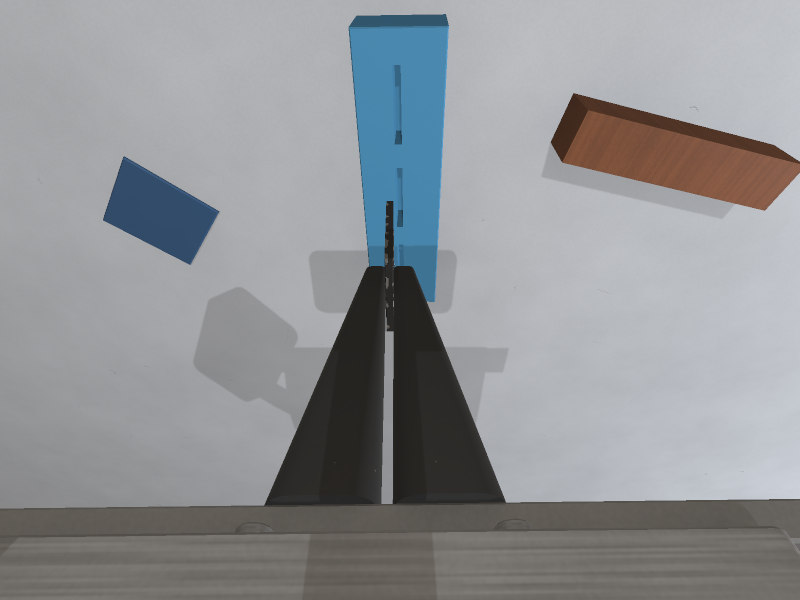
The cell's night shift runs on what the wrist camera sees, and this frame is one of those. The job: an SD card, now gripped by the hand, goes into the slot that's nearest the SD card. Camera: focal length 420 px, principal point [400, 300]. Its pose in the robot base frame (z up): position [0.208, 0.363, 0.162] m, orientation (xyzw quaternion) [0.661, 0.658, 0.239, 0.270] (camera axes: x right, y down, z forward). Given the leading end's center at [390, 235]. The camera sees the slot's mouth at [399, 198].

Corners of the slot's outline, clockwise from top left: [395, 167], [402, 167], [403, 226], [396, 226]
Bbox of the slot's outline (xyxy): [395, 167, 403, 226]
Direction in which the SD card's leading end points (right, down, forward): [-0.01, -0.62, 0.78]

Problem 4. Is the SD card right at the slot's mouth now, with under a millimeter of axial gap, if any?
No
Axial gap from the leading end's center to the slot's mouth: 29.5 mm
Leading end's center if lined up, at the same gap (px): [395, 243]
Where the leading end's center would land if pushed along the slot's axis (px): [395, 191]

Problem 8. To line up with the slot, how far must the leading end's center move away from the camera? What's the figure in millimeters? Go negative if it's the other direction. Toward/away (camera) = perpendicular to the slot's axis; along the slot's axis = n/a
2.9

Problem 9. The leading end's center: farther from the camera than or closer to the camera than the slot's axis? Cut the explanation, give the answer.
Closer

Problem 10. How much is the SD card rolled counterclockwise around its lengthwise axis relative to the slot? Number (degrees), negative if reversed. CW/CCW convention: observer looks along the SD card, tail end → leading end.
-1

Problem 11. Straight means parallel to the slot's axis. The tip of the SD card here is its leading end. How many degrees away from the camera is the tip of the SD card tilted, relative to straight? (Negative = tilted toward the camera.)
4°

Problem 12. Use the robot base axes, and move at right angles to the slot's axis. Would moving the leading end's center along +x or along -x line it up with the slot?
+x

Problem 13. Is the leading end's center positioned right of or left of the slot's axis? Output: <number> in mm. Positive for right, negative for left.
-1.9

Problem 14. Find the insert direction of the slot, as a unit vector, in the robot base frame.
[0.00, 0.00, -1.00]

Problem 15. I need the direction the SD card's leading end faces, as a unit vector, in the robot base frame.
[0.06, -0.05, -1.00]

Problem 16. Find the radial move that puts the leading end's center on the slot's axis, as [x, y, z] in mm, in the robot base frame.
[3.1, 1.6, 0.0]
